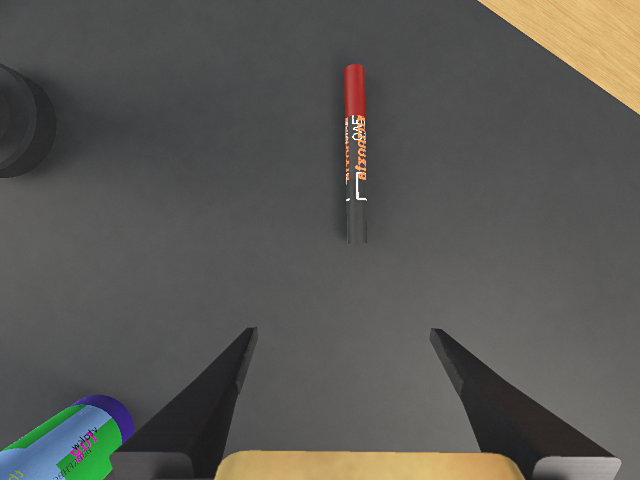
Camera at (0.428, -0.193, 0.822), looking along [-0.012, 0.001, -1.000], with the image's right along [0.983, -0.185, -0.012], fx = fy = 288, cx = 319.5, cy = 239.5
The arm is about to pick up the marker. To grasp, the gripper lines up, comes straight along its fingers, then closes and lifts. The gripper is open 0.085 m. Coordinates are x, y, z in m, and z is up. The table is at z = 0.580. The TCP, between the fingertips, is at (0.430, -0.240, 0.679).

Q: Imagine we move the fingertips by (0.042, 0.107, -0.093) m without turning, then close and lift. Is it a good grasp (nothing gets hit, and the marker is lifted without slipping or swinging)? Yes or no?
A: Yes

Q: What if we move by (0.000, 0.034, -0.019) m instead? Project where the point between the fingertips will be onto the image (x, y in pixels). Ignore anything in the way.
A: (329, 261)

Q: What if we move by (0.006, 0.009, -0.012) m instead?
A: (349, 307)

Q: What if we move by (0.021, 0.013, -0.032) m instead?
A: (369, 288)

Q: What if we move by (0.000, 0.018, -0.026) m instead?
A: (334, 288)
